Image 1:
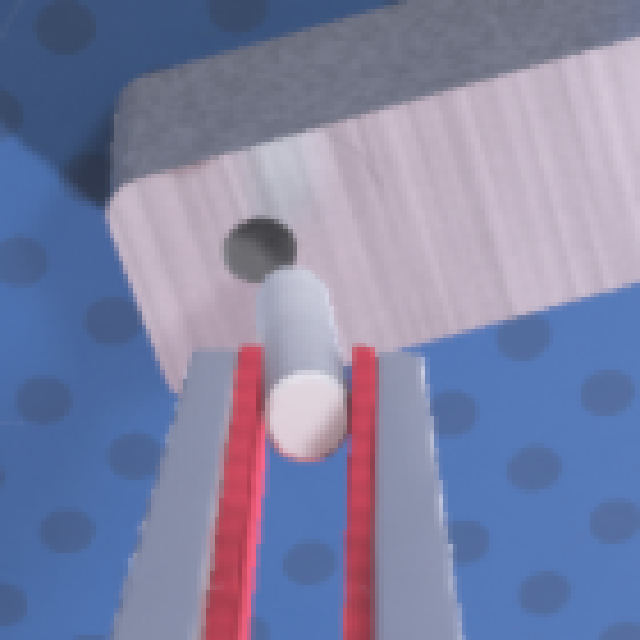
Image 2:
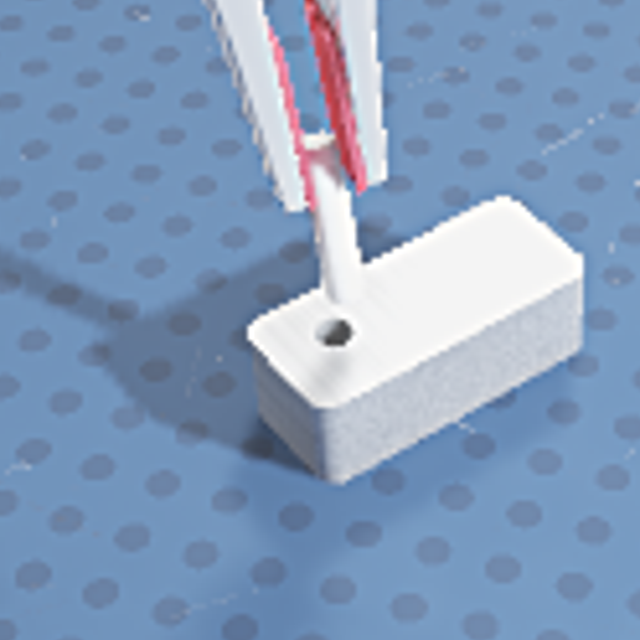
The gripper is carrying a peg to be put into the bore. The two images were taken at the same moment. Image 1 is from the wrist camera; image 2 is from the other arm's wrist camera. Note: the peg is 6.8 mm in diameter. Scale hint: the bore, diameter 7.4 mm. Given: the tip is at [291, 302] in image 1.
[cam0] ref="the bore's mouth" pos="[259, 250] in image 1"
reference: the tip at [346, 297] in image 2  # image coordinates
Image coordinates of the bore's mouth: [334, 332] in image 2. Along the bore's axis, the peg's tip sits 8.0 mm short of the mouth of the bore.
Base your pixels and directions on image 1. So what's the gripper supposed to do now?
Tilt the peg's back end 18.8° away from the camera, pivoting on its tip. Shift the peg 3 mm left. Then guide it straight in.
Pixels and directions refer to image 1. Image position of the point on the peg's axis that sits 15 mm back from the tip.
[299, 354]
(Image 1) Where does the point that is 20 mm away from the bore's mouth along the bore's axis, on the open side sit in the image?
[268, 385]
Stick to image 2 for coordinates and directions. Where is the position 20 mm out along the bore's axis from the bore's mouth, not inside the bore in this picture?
[327, 250]
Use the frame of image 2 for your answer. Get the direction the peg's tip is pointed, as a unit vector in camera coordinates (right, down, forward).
[0.12, 0.86, 0.50]
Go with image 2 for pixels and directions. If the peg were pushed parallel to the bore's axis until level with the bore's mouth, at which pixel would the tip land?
[349, 329]
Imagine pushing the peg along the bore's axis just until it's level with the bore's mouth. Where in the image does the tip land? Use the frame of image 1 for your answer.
[287, 251]
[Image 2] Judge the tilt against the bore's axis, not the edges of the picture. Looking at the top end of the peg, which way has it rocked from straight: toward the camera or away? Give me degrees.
Away from the camera, 18.2°
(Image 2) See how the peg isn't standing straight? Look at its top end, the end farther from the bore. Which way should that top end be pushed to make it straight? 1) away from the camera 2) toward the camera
2
